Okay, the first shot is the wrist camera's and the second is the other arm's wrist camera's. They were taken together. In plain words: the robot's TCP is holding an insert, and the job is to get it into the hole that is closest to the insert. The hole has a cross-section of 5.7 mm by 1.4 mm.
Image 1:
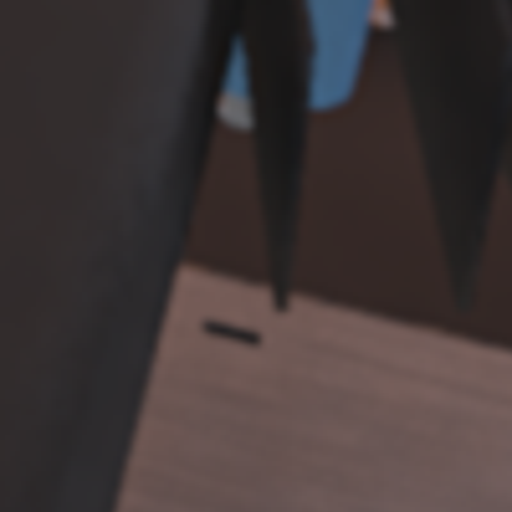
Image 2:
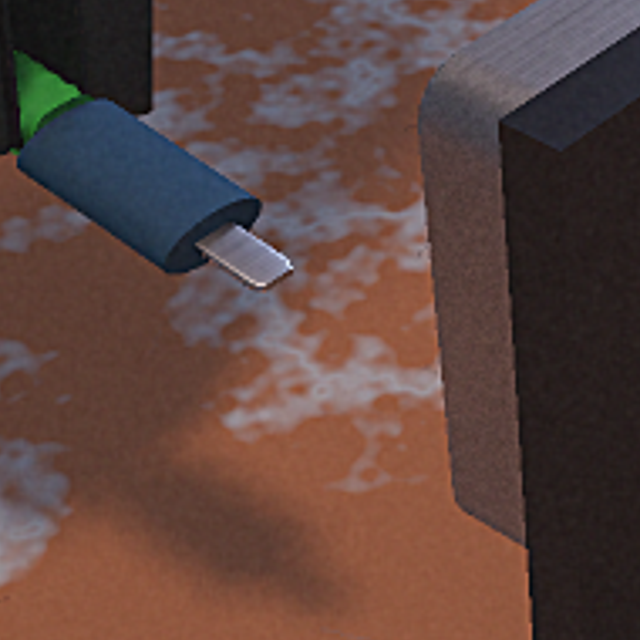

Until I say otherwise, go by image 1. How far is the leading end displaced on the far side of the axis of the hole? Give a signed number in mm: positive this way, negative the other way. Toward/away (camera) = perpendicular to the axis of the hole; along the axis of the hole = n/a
0

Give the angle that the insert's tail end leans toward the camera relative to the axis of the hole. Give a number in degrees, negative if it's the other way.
+6
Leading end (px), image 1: (253,124)
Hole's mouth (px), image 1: (231,332)
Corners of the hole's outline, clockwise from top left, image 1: (203,317), (263,333), (260,347), (200,331)
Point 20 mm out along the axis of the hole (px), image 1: (252,215)
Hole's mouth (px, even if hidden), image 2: (533,408)
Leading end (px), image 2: (278,280)
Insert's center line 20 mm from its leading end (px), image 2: (139,185)
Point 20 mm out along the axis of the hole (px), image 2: (377,321)
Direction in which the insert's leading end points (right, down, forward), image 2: [0.77, 0.53, -0.36]
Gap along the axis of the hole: 32 mm
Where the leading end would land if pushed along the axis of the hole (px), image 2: (524,418)
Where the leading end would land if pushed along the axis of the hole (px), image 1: (218,324)

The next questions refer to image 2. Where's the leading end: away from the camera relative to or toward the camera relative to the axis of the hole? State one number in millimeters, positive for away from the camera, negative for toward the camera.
-1
